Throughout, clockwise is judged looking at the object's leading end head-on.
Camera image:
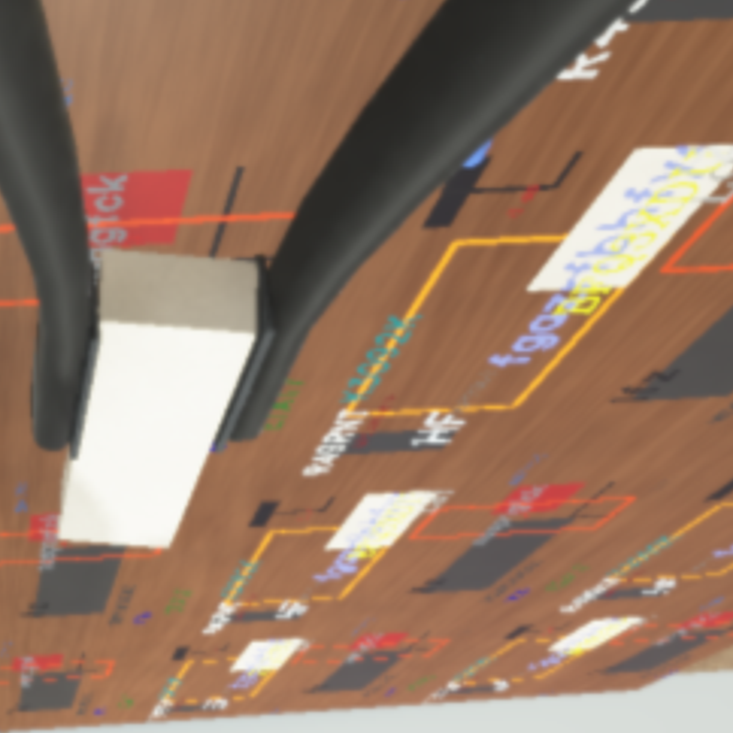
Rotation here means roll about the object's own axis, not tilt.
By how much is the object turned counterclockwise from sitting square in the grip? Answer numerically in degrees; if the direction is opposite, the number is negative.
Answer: +8.2
